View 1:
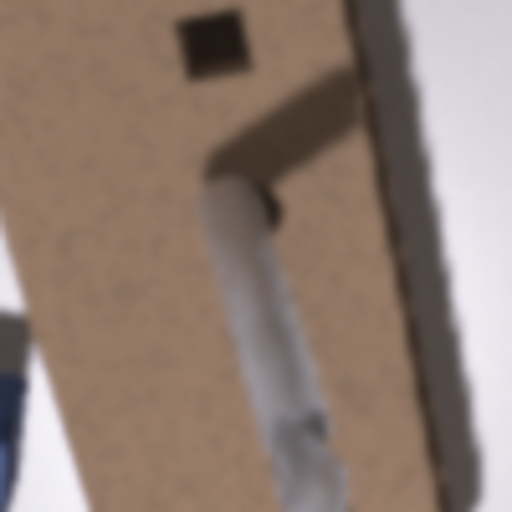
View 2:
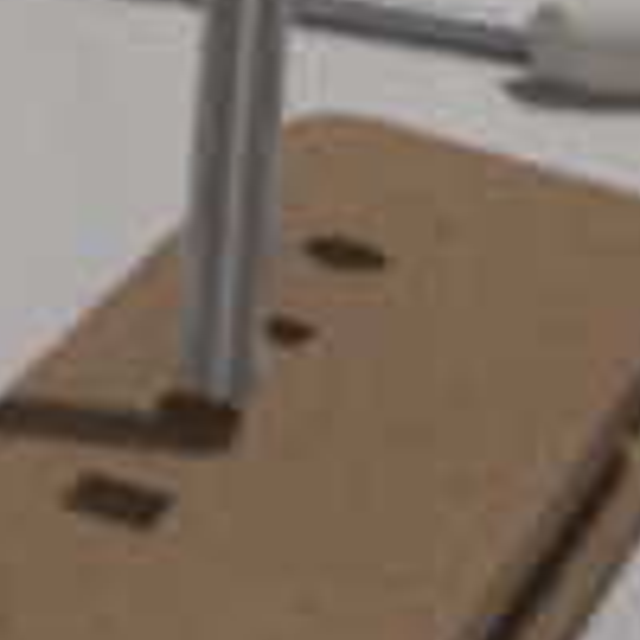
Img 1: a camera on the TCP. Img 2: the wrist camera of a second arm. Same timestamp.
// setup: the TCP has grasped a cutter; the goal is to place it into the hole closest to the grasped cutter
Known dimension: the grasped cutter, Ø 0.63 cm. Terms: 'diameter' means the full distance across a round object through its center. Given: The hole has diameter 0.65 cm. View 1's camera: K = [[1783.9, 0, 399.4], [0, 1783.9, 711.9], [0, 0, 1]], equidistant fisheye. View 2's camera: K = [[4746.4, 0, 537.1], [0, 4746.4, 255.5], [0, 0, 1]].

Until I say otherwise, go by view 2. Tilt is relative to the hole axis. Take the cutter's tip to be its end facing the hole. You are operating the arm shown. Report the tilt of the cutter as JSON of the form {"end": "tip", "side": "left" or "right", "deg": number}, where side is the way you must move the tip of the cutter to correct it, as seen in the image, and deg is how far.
{"end": "tip", "side": "left", "deg": 7}
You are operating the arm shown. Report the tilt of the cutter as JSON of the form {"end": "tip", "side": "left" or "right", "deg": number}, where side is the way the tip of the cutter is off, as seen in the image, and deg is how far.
{"end": "tip", "side": "right", "deg": 7}
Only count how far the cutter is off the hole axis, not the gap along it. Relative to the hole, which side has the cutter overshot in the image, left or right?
Right
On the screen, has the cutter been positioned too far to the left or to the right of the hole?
It has been positioned too far to the right.
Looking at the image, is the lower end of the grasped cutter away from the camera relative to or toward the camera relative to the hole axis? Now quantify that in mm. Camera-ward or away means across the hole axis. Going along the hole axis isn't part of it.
toward, 3.3 mm
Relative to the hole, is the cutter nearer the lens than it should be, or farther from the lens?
Nearer
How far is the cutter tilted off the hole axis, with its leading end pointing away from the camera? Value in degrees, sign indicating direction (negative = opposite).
-20
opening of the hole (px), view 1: (251, 213)
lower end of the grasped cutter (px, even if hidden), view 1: (226, 198)
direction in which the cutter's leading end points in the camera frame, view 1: [-0.25, -0.80, 0.55]
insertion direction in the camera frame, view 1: [0.00, -0.63, 0.78]
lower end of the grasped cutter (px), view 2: (216, 401)
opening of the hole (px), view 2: (200, 410)
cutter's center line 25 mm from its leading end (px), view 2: (243, 48)
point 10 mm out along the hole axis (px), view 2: (225, 283)
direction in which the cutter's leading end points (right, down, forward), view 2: [-0.08, 1.00, 0.02]
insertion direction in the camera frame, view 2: [-0.20, 0.91, 0.36]
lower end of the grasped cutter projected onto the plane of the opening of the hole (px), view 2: (210, 431)
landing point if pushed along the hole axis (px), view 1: (228, 189)
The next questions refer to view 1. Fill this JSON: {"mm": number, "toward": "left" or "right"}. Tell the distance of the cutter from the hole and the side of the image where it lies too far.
{"mm": 2.8, "toward": "left"}
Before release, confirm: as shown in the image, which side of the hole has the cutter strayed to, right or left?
Left
